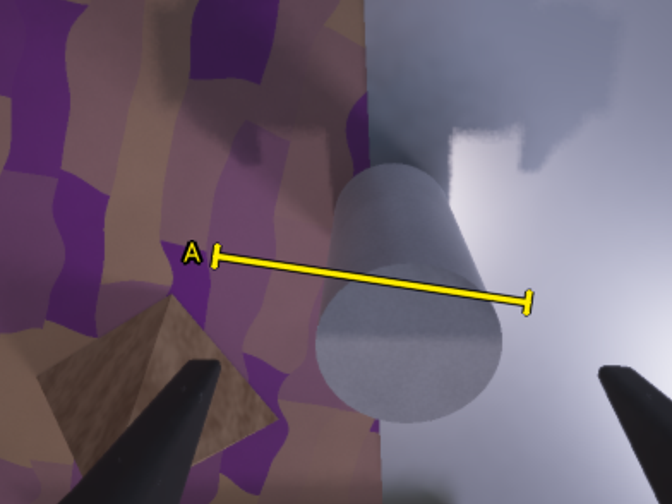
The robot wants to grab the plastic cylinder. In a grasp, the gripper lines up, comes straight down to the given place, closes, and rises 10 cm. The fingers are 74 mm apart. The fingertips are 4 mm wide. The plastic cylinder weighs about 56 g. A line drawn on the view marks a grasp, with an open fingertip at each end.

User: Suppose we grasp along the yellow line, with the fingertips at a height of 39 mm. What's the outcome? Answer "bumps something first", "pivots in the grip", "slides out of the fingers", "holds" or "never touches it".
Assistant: holds
